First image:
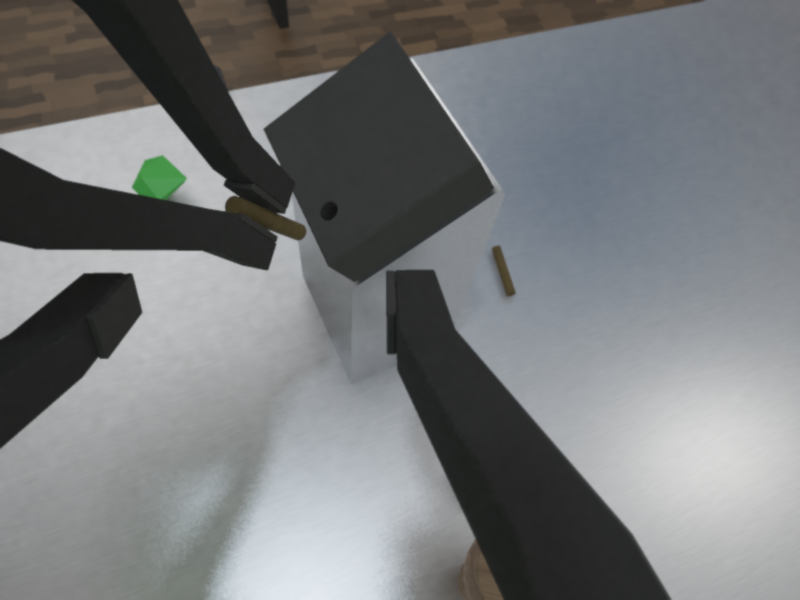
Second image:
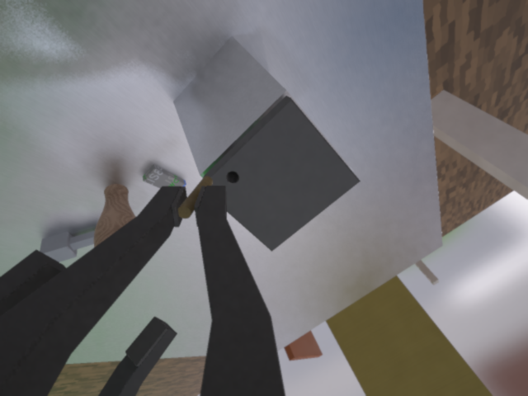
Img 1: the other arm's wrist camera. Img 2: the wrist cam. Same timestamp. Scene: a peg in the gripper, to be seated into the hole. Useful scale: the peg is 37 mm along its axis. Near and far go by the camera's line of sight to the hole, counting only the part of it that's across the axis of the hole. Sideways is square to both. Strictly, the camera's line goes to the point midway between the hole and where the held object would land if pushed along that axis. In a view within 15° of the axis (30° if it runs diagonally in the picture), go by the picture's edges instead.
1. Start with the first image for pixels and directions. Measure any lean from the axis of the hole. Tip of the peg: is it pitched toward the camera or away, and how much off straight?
Away, 5°
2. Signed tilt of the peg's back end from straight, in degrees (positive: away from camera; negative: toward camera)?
-5°
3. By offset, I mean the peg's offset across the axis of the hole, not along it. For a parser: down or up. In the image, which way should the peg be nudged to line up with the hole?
up
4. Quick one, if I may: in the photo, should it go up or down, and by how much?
Up, 13 mm
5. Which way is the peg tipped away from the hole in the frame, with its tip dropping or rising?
rising
